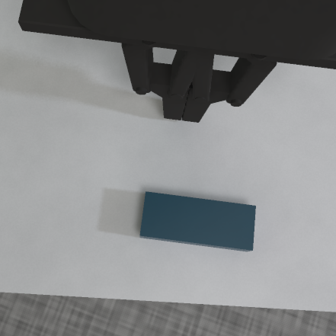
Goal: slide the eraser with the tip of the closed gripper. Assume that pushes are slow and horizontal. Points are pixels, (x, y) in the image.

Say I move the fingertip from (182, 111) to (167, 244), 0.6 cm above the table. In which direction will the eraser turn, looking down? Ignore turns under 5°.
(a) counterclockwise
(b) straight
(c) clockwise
a

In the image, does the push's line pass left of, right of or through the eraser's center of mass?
Left of it

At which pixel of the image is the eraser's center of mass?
(196, 221)

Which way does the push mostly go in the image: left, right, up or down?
down
